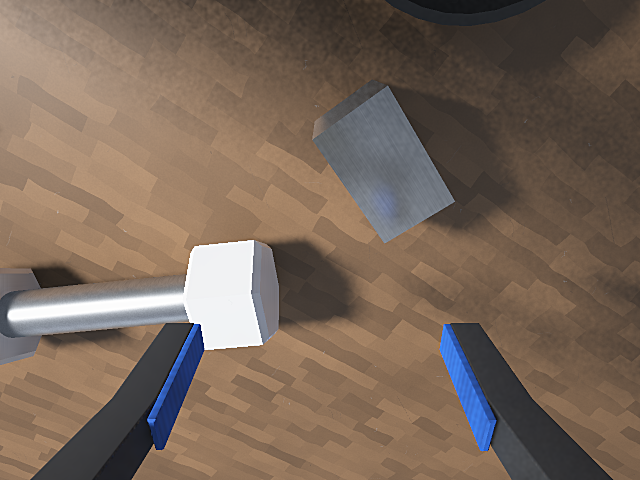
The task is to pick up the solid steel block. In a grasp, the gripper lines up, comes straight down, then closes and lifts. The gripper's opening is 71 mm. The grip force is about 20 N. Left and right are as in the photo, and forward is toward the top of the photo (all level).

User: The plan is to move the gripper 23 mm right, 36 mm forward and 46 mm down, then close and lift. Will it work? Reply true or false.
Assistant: false
